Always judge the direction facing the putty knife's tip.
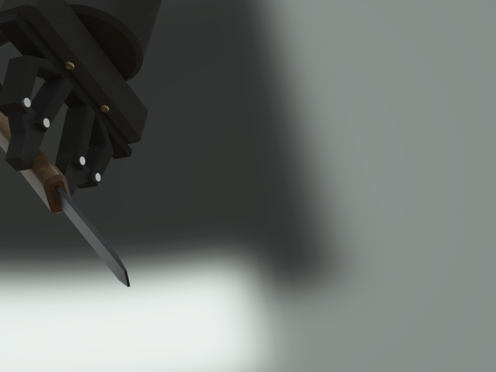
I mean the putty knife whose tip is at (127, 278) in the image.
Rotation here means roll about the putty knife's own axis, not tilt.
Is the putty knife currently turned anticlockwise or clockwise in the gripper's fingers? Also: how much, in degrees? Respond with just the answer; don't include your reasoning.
clockwise, 24°

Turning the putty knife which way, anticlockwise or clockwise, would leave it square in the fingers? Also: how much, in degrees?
anticlockwise, 24°
